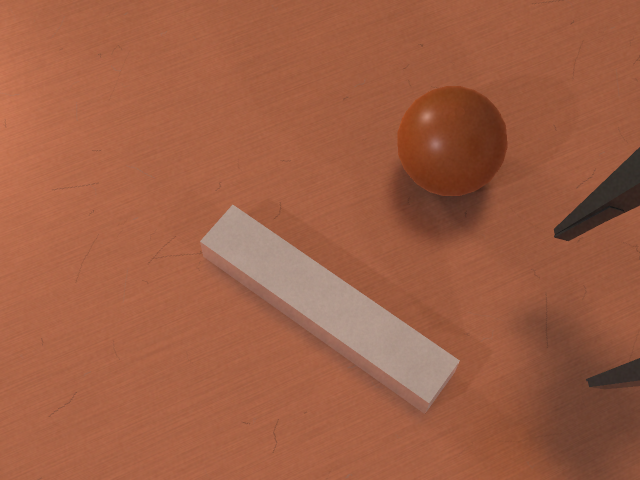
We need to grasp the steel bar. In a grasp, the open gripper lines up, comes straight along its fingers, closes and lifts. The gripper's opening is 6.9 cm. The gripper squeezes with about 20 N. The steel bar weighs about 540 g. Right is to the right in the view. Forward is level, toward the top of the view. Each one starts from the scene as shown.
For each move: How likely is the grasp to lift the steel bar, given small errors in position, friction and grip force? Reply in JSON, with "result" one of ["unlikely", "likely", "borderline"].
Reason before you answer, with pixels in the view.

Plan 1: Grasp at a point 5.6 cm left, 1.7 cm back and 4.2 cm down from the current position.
Open fingertips: (434, 305) and (456, 441)
Their height above the table: 1.1 cm
Way in: clear.
The fingers overlap it by 1.0 cm from their tips.
They meet a corner or a slope.
That's too steep for friction to hold.
Answer: {"result": "unlikely"}

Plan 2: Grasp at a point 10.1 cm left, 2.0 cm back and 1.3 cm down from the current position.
Open fingertips: (346, 288) and (363, 431)
Their height above the table: 4.0 cm
Way in: clear.
Between the pads: nothing. They close 2.3 cm short of it.
Answer: {"result": "unlikely"}

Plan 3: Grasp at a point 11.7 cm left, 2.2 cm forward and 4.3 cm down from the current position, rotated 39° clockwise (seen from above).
Open fingertips: (280, 350) and (356, 245)
Their height above the table: 1.0 cm
Way in: clear.
The fingers overlap it by 1.4 cm from their tips.
Width at the pads: 2.7 cm
Once gripped, the pads press on it head-on.
Weight: about 540 g
Center of mass: (326, 306)
The pads can hold that.
Answer: {"result": "likely"}

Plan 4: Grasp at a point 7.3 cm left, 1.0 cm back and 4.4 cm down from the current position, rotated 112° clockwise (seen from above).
Open fingertips: (340, 339) and (477, 377)
Their height above the table: 0.9 cm
Way in: a finger hits the steel bar at (339, 339).
Answer: {"result": "unlikely"}

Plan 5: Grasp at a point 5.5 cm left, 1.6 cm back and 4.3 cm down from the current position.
Open fingertips: (435, 303) and (457, 438)
Their height above the table: 1.0 cm
Way in: clear.
The fingers overlap it by 1.0 cm from their tips.
They meet a corner or a slope.
That's too steep for friction to hold.
Answer: {"result": "unlikely"}

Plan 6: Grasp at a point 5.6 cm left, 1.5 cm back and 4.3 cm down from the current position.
Open fingertips: (433, 302) and (455, 437)
Their height above the table: 1.0 cm
Way in: clear.
The fingers overlap it by 1.0 cm from their tips.
They meet a corner or a slope.
That's too steep for friction to hold.
Answer: {"result": "unlikely"}
